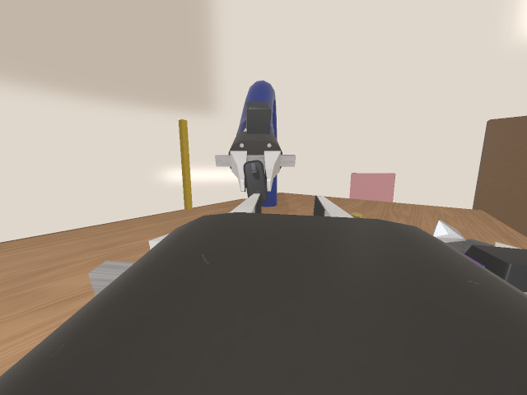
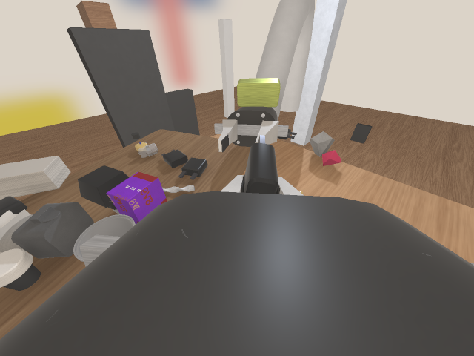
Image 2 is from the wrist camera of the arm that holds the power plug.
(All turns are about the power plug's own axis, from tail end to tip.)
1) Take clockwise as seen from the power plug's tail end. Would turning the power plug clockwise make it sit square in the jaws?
no

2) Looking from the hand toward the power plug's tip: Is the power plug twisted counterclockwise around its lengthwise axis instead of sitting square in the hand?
no
